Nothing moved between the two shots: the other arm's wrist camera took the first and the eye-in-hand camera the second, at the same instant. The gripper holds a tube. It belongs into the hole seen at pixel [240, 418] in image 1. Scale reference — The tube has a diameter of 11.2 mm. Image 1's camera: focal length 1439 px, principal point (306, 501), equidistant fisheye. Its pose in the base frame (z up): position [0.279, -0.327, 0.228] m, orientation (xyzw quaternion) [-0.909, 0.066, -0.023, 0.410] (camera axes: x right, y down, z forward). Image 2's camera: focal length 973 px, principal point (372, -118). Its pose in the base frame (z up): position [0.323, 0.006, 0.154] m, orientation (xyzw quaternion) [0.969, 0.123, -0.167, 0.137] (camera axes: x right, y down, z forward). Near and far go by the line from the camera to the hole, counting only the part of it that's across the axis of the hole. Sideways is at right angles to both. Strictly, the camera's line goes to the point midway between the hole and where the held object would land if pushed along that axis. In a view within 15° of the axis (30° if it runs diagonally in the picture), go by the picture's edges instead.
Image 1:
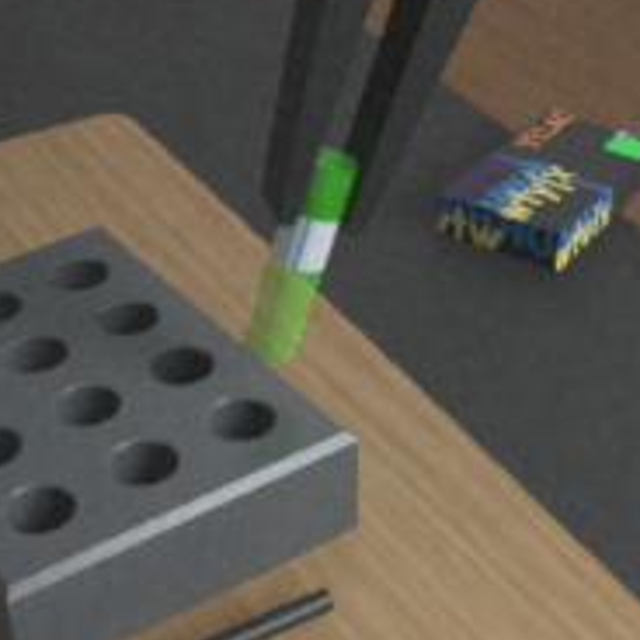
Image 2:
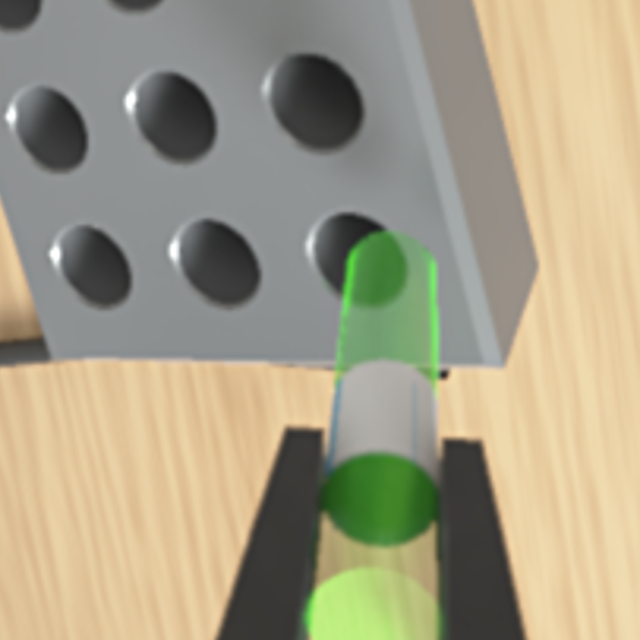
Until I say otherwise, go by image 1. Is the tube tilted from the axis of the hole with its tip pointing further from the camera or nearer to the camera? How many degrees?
4° nearer
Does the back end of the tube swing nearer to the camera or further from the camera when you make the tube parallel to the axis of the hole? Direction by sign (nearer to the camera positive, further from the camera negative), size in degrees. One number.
4
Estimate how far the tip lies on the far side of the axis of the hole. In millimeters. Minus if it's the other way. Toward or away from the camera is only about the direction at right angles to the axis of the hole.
10.4
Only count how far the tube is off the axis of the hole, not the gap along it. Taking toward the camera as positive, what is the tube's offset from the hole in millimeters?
-10.4 mm
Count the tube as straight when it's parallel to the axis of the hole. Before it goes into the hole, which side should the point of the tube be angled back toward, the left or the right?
It should be angled back toward the right.
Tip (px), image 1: (266, 350)
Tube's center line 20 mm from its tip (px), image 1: (293, 270)
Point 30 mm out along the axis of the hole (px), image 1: (234, 300)
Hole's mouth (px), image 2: (356, 260)
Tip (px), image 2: (391, 265)
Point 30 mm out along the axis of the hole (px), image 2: (260, 410)
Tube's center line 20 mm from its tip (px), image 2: (386, 382)
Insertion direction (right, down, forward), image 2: [0.36, -0.23, 0.91]
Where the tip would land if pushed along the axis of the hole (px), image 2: (416, 222)
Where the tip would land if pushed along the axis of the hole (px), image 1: (268, 387)
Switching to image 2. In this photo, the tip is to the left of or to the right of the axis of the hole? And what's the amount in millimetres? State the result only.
4.3 mm right
